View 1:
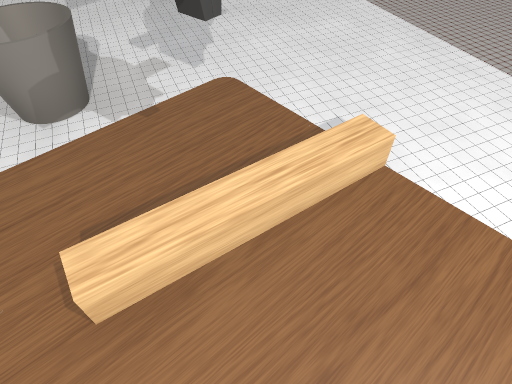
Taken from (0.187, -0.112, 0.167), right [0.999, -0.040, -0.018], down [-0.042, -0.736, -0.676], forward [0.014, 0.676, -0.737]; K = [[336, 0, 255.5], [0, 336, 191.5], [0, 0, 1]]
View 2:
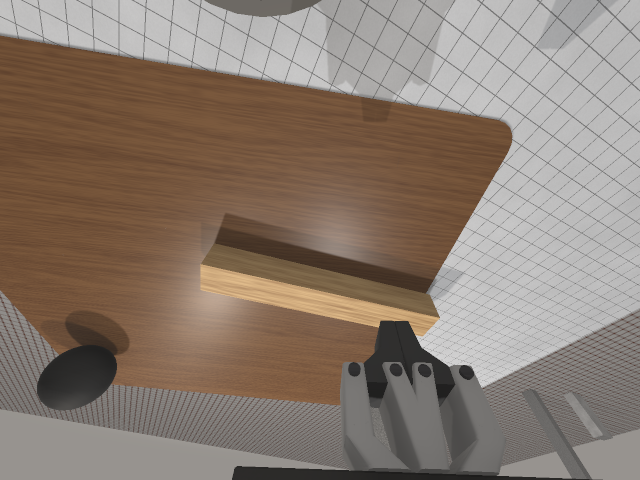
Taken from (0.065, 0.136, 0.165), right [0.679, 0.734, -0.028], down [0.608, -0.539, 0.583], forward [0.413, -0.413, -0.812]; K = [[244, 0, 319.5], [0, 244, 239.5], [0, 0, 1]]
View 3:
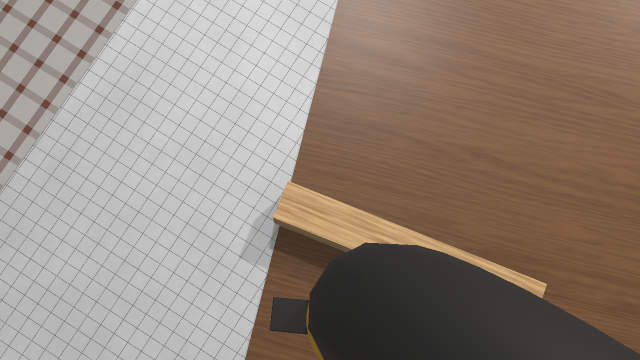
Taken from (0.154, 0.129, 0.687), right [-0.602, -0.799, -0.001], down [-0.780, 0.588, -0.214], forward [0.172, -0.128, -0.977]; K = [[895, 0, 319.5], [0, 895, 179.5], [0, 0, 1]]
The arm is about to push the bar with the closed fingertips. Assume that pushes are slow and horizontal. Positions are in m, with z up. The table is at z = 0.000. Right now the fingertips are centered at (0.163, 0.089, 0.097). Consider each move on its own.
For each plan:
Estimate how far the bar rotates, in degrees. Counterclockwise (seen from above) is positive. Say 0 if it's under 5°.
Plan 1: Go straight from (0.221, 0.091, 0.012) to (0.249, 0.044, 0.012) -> -20
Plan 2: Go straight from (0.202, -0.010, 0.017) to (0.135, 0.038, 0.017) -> -30
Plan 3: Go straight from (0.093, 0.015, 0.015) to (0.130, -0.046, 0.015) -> 24
